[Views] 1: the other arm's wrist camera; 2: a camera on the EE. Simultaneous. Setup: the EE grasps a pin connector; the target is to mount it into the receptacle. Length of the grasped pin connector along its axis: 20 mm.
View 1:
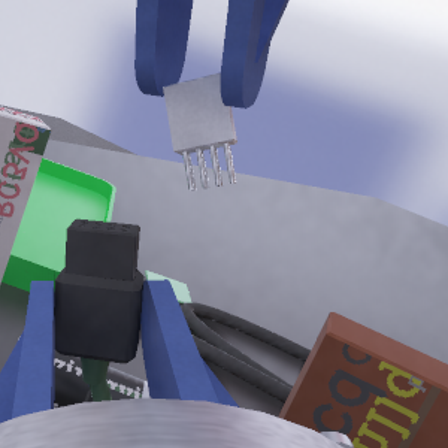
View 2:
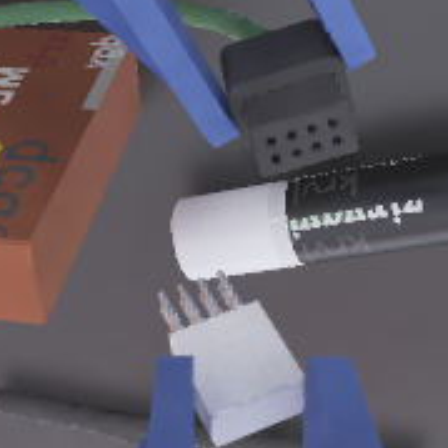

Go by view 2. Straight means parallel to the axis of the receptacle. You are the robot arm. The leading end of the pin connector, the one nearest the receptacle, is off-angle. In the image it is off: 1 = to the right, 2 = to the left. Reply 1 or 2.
2
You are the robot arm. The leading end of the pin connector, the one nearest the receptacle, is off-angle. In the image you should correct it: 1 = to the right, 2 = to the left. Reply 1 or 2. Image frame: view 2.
1
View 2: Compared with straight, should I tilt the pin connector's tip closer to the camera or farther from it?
Farther from the camera.
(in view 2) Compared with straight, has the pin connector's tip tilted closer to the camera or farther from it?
Closer to the camera.
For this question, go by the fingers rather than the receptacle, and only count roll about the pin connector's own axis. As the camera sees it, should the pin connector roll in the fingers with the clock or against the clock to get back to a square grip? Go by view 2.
with the clock
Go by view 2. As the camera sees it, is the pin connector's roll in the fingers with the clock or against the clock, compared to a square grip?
against the clock
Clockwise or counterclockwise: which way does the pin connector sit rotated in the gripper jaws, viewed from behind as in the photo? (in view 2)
Counterclockwise
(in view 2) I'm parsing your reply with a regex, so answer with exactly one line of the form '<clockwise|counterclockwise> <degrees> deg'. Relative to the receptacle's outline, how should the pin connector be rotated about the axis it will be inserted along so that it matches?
counterclockwise 8.9 deg
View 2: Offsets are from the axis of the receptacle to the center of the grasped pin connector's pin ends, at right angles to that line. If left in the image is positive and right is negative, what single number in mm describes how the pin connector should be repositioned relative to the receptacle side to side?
-17 mm
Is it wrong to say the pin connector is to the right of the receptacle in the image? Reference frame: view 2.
Yes
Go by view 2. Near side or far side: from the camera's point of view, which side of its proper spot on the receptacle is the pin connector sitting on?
Far side
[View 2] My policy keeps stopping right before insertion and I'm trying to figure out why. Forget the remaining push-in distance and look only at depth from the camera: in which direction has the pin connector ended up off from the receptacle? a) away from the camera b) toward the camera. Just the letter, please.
a
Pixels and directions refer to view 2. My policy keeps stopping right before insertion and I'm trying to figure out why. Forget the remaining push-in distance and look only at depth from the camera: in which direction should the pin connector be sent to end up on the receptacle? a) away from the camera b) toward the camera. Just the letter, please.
b
